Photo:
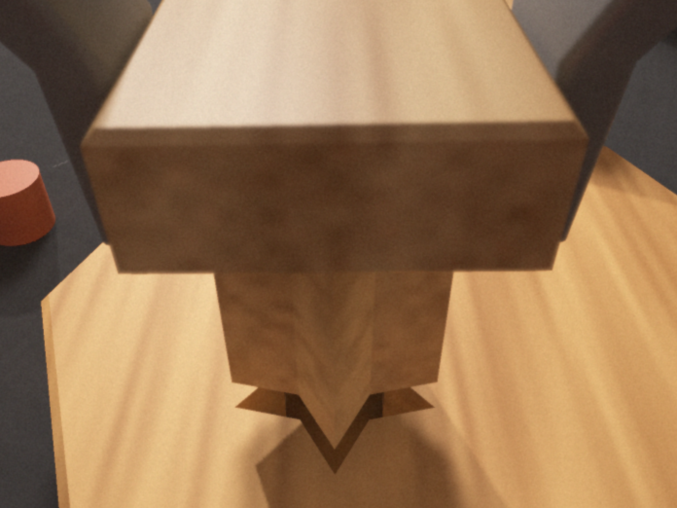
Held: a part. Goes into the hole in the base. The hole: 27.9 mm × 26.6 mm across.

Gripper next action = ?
It's lined up and straight, so guide it straight in.
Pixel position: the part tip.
(333, 356)
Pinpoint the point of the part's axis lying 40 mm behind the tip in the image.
(331, 95)
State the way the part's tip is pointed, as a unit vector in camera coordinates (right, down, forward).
[0.03, 0.78, 0.63]
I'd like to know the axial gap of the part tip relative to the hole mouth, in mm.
5.4 mm
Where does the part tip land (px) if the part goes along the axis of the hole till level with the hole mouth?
(333, 380)
